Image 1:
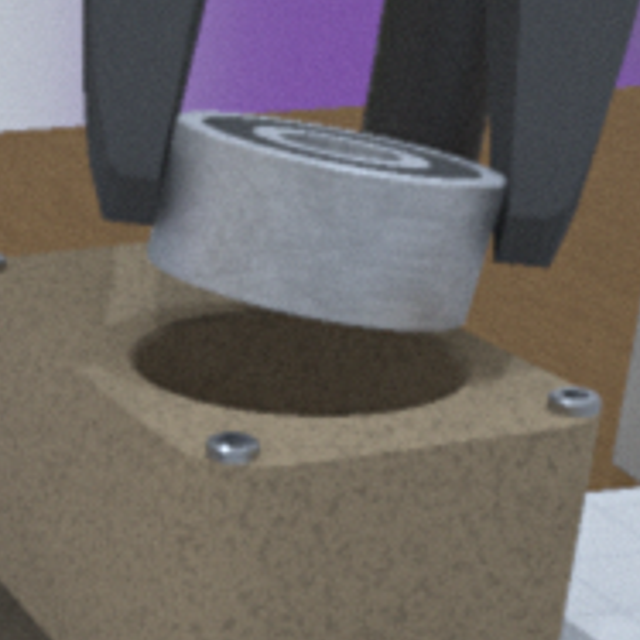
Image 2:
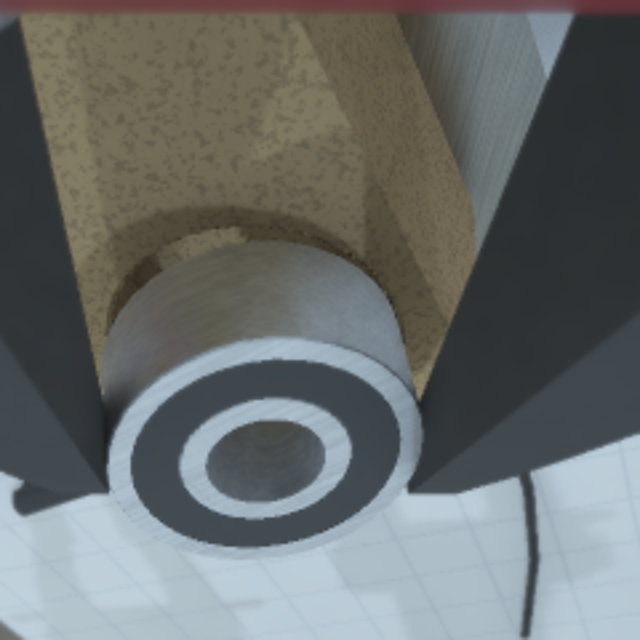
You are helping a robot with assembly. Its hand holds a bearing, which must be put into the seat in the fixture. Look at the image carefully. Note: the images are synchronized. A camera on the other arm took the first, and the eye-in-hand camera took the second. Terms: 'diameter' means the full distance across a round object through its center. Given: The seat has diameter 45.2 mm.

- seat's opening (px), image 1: (297, 359)
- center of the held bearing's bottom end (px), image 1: (303, 284)
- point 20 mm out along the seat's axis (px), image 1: (311, 216)
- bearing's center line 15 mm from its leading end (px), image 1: (332, 176)
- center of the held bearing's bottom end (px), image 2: (251, 369)
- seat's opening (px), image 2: (254, 345)
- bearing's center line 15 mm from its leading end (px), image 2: (262, 442)
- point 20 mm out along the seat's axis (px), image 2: (246, 446)
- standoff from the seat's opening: 9 mm
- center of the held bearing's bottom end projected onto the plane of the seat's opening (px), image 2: (254, 322)
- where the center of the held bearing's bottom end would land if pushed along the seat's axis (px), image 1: (297, 348)
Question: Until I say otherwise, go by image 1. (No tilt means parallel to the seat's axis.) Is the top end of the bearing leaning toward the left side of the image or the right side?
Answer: Right side
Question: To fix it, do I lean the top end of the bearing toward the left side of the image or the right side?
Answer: Left side
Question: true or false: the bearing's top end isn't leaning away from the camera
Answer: false
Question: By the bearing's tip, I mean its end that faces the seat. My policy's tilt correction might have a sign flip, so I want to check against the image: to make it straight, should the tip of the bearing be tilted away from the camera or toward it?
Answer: The tip should be tilted away from the camera.
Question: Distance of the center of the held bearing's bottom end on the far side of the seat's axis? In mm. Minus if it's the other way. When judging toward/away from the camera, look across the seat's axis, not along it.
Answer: +5
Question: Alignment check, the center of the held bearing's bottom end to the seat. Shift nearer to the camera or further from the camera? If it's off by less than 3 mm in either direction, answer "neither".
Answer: nearer
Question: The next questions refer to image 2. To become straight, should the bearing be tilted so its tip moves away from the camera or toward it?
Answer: It should be tilted so its tip moves toward the camera.
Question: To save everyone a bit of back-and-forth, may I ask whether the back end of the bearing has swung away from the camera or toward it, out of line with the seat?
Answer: Toward
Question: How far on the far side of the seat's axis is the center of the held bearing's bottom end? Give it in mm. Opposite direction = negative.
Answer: -5
